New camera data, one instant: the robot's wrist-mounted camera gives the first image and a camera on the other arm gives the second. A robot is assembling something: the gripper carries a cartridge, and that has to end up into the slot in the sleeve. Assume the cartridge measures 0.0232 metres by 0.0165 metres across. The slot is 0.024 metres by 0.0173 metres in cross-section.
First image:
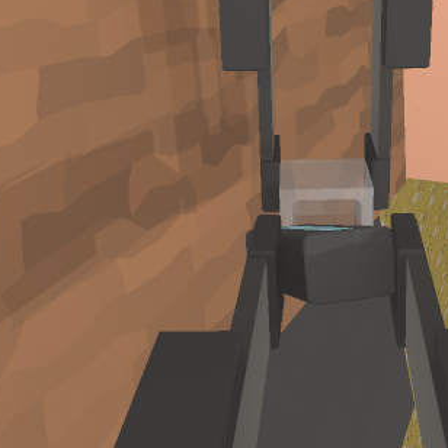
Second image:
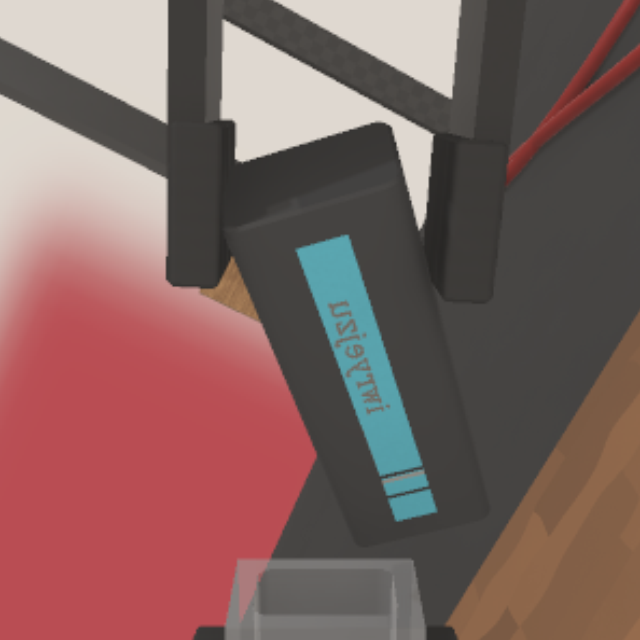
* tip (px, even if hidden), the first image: (281, 252)
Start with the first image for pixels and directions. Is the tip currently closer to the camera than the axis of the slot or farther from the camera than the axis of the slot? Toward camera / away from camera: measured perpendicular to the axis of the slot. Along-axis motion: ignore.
farther
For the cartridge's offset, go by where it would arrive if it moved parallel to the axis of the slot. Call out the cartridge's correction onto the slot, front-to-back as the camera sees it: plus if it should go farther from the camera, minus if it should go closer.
-1.6 mm
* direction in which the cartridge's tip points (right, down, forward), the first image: [-0.32, 0.18, 0.93]
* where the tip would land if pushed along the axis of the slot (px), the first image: (282, 229)
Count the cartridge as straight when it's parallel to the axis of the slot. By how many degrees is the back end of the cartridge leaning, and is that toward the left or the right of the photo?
17.0°, toward the right.
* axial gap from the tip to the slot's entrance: 16.2 mm
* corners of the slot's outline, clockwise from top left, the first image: (291, 200), (361, 198), (361, 244), (292, 246)
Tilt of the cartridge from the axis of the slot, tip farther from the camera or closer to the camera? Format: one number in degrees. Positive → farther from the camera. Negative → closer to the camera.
25.1
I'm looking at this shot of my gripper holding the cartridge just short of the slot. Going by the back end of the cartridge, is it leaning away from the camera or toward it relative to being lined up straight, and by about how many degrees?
Toward the camera, 25.1°
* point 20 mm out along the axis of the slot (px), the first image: (330, 251)
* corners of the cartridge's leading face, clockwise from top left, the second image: (350, 481), (474, 451), (490, 518), (357, 549)
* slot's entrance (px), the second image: (325, 591)
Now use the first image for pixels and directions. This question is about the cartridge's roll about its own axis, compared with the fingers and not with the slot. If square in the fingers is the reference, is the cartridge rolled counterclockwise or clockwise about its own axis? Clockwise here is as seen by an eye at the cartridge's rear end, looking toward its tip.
counterclockwise
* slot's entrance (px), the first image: (326, 222)
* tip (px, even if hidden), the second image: (417, 499)
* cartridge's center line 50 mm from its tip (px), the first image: (333, 261)
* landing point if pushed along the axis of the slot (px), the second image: (414, 585)
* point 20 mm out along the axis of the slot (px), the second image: (325, 482)
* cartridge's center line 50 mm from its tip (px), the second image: (336, 259)
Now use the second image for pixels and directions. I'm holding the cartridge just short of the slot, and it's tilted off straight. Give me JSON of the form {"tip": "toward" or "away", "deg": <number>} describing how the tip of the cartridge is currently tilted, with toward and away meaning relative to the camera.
{"tip": "away", "deg": 26.3}
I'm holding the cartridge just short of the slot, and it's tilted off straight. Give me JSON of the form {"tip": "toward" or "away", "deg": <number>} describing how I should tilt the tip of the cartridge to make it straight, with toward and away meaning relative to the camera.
{"tip": "toward", "deg": 26.3}
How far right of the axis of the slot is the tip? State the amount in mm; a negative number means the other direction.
15.3
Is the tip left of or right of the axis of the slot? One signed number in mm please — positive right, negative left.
15.3
